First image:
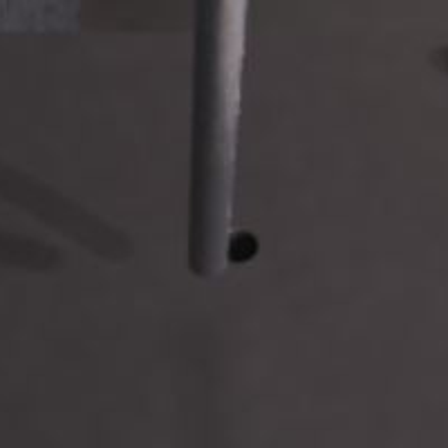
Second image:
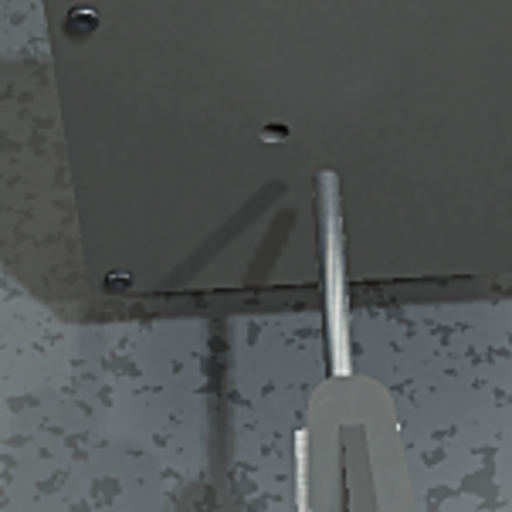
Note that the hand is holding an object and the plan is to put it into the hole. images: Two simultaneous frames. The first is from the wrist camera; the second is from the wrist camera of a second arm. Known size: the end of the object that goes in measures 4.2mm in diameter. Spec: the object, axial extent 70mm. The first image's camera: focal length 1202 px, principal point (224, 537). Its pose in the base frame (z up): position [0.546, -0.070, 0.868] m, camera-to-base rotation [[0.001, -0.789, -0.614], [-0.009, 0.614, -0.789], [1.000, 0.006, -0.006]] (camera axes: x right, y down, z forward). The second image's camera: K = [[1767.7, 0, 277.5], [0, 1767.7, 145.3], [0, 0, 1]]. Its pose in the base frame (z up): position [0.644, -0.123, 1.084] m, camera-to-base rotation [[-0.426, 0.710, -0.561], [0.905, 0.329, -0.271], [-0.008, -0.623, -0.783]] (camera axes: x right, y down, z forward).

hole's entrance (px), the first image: (238, 245)
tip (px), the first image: (207, 261)
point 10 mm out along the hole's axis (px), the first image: (238, 187)
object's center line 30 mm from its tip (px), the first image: (218, 39)
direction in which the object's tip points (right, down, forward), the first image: [-0.04, 0.41, 0.91]
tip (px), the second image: (325, 179)
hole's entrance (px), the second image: (274, 133)
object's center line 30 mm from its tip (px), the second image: (337, 338)
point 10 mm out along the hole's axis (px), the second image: (278, 183)
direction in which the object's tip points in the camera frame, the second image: [-0.04, -0.75, 0.66]
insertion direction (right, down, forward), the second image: [-0.06, -0.78, 0.62]
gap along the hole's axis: 7 mm
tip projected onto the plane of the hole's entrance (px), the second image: (321, 143)
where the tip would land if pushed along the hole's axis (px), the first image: (208, 300)
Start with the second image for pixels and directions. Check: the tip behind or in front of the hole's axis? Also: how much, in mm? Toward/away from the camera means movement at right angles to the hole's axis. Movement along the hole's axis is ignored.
behind, 4 mm
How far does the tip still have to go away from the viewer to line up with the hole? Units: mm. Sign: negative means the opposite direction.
-4
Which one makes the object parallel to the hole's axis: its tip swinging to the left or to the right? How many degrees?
left, 1°
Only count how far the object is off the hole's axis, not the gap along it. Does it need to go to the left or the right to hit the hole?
left
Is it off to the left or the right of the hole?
right
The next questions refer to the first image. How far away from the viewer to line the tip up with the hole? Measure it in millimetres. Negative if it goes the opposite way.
7
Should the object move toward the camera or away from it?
away
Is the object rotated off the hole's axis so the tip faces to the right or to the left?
left
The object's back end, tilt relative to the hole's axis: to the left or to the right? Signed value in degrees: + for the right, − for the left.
3
